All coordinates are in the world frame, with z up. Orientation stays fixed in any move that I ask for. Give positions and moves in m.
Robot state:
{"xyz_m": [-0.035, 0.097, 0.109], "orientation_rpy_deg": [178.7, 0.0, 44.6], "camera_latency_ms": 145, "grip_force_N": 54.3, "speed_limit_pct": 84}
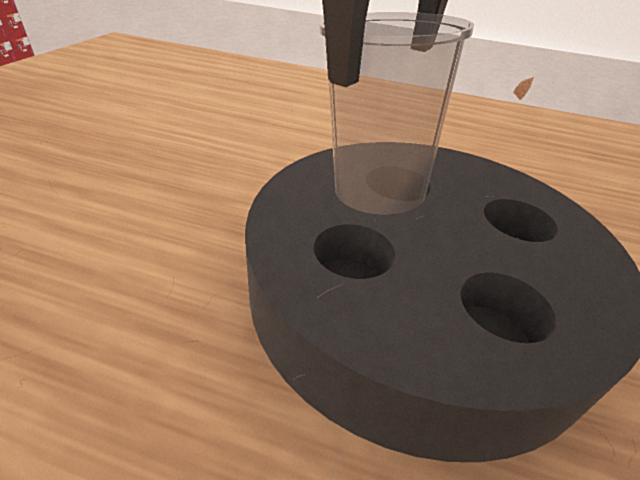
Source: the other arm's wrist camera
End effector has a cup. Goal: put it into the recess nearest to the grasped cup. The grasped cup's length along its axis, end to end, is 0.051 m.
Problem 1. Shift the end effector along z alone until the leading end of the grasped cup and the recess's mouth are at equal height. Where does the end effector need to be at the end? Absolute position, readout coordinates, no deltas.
[-0.035, 0.097, 0.078]
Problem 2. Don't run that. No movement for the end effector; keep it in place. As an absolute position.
[-0.035, 0.097, 0.109]
